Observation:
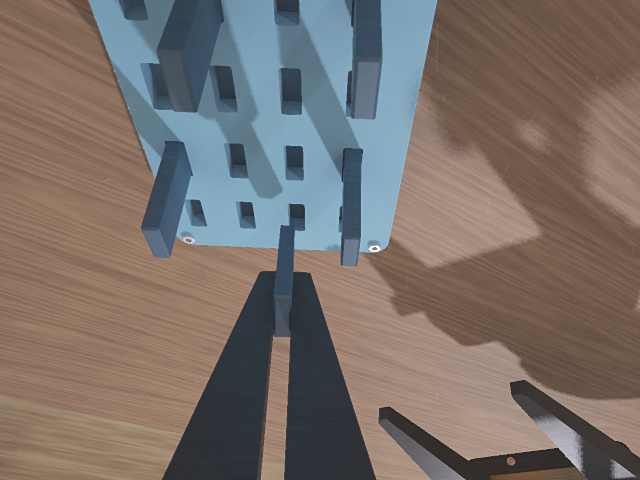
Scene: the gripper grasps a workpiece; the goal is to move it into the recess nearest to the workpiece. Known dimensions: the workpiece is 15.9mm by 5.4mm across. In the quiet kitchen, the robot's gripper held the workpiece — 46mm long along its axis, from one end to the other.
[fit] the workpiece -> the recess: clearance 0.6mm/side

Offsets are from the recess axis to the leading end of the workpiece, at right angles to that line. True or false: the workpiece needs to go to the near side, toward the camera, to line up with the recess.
True
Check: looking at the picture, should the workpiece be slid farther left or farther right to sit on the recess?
Farther right
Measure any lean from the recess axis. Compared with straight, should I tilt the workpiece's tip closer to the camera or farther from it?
Closer to the camera.
